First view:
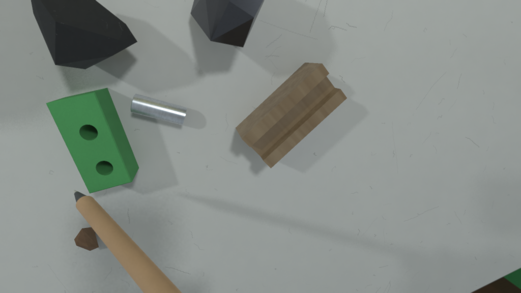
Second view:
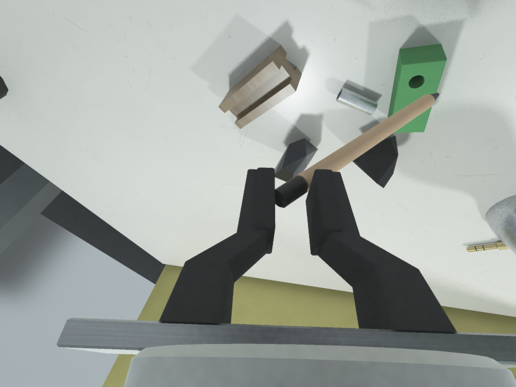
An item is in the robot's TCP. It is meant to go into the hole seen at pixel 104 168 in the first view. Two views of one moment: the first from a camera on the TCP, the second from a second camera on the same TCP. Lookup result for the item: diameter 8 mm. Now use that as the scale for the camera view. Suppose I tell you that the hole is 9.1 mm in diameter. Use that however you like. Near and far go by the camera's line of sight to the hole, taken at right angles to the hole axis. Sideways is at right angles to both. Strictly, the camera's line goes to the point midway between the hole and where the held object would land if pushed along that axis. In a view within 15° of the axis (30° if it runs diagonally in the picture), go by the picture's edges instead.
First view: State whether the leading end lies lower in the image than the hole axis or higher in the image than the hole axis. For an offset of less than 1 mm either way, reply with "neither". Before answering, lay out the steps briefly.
Leading end at (74, 190), hole at (104, 168)
Gap along the axis ≈ 18.6 mm
Pushed straight in, it lands at (87, 176)
Its miss has a component of 6.6 px toward the bottom of the picture
Scale that way ≈ 1.63 px/mm
Offset = 6.6 / 1.63 = 4.0 mm
Answer: lower
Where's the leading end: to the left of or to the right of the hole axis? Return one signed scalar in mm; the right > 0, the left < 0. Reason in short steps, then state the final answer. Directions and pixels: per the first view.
Leading end at (74, 190), hole at (104, 168)
Gap along the axis ≈ 18.6 mm
Pushed straight in, it lands at (87, 176)
Its miss has a component of 18.8 px to the left
Scale that way ≈ 1.91 px/mm
Offset = 18.8 / 1.91 = 9.8 mm
Answer: -9.8
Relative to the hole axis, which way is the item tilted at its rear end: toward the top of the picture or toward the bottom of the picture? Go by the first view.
down
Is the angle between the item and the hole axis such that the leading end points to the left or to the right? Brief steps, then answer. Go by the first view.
Leading end at (74, 190)
50 mm back along its center line: (114, 236)
If it were straight, that would be at (16, 254)
The difference has a component of 85.5 px to the right
At about 3.01 px/mm, that's 85.5 / 3.01 = 28.4 mm
Its rear end leans asin(28.4 / 50) = 35° that way, so its leading end points to the left
Answer: left
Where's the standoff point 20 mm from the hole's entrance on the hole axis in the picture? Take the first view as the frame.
(92, 182)
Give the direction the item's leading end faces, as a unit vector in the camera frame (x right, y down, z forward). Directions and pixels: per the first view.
[-0.74, -0.28, 0.62]
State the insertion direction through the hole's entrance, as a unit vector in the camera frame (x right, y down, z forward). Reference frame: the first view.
[-0.22, -0.31, 0.93]
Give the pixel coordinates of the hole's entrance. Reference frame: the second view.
(416, 82)
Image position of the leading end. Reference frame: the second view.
(440, 92)
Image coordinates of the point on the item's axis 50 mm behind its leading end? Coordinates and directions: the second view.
(396, 121)
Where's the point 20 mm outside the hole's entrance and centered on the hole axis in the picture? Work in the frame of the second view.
(419, 98)
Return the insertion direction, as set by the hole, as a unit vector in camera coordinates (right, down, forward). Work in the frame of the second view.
[0.27, -0.77, 0.58]
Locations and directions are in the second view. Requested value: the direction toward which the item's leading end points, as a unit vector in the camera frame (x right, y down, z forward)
[0.77, -0.48, 0.42]
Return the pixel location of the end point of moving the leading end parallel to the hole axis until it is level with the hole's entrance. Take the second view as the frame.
(435, 77)
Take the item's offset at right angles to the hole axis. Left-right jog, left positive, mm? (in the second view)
10.4 mm
